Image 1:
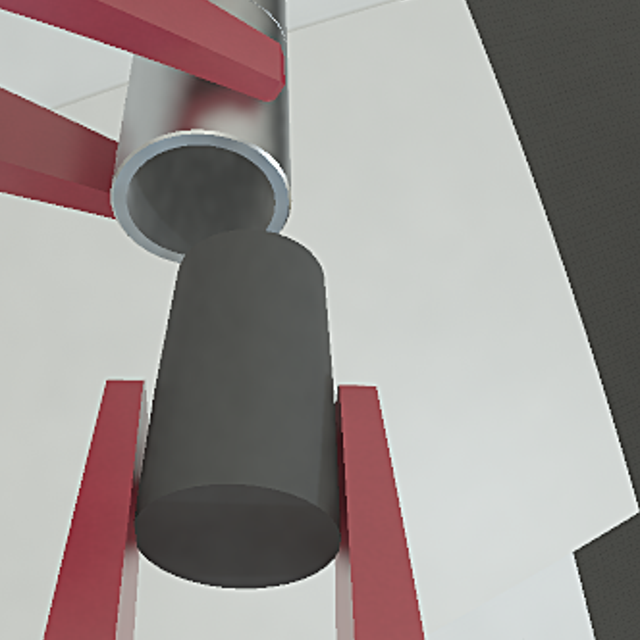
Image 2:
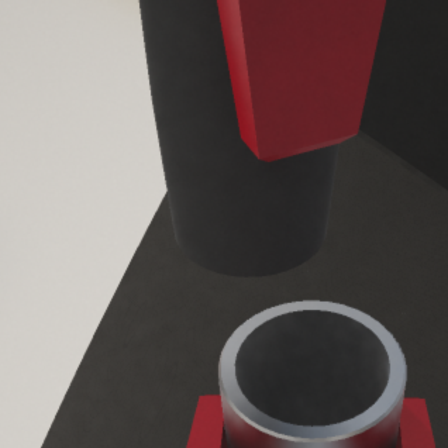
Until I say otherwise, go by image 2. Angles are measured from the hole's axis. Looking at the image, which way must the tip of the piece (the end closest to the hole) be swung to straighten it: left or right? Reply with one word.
right
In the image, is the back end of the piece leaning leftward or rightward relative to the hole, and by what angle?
Rightward, 2°
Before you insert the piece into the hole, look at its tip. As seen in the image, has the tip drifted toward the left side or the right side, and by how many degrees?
The left side, 2 degrees
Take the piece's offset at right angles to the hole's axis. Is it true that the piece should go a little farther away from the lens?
No
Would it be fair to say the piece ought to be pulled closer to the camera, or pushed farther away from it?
pulled
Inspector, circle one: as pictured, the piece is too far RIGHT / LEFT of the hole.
Left
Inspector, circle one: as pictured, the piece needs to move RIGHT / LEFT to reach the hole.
Right
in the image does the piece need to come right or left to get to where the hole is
right
